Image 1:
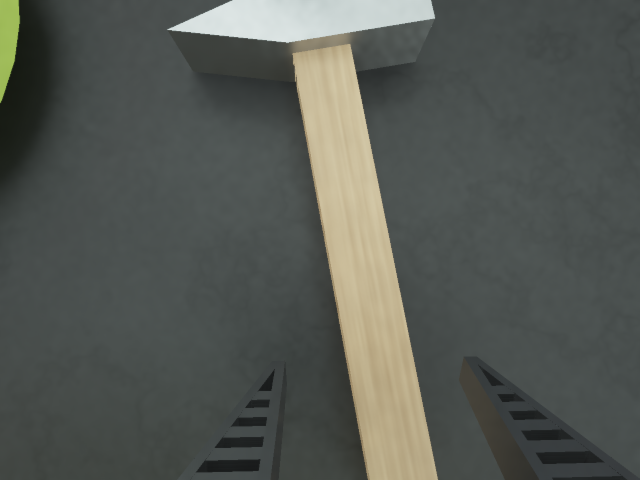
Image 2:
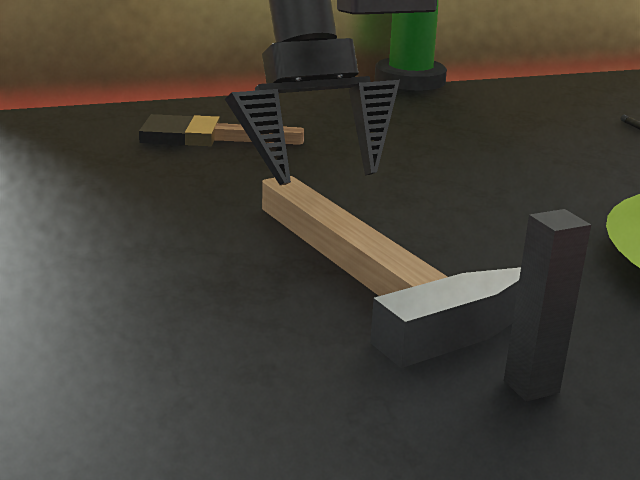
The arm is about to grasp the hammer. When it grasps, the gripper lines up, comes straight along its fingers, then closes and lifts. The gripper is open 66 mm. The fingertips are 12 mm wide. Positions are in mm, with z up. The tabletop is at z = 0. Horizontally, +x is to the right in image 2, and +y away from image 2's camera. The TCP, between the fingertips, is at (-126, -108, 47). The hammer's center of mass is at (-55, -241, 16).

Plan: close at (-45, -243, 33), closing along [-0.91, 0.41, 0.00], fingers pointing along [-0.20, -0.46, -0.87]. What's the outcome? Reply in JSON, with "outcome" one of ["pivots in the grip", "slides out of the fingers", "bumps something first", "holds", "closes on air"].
{"outcome": "slides out of the fingers"}
